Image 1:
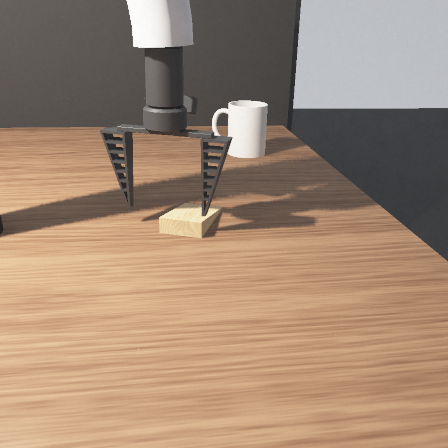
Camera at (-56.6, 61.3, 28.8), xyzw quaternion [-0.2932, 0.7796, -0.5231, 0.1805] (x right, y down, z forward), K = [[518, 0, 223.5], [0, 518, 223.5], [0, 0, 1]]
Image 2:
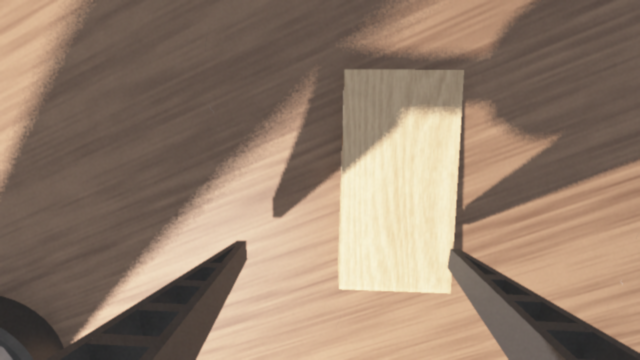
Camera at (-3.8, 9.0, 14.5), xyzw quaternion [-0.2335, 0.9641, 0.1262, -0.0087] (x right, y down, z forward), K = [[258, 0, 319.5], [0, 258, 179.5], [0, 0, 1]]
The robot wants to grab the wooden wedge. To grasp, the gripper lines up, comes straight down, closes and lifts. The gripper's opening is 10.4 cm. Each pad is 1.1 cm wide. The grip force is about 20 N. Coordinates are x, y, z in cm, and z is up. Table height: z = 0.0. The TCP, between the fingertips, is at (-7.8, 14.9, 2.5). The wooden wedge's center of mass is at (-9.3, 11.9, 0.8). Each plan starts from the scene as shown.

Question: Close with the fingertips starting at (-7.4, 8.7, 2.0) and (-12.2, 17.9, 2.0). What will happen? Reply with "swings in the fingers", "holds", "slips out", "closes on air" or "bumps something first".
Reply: slips out

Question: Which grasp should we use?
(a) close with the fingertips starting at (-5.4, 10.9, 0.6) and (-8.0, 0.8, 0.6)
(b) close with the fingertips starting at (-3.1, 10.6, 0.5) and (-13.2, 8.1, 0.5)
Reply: (b)

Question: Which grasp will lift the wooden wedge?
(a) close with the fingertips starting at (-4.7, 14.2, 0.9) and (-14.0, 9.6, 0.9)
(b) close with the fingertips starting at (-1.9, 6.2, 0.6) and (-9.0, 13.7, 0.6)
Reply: (a)

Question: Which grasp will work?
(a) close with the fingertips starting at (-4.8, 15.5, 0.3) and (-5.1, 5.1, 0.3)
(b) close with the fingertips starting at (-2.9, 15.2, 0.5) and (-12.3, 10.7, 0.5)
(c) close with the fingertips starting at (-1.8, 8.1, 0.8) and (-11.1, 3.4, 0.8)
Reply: (b)

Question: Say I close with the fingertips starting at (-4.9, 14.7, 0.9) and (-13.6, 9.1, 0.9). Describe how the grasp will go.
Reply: It's held firmly, and lifts cleanly.

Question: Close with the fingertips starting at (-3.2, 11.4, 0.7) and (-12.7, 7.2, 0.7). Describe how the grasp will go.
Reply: It's held firmly, and lifts cleanly.

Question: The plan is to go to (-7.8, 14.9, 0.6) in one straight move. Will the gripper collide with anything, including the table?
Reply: Yes

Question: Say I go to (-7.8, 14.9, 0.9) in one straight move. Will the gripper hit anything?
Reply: Yes

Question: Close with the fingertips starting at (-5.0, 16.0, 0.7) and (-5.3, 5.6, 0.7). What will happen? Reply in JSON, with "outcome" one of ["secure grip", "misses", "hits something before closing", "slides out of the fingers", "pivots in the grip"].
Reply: {"outcome": "slides out of the fingers"}

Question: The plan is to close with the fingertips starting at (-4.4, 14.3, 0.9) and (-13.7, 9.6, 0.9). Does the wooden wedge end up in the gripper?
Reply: Yes.
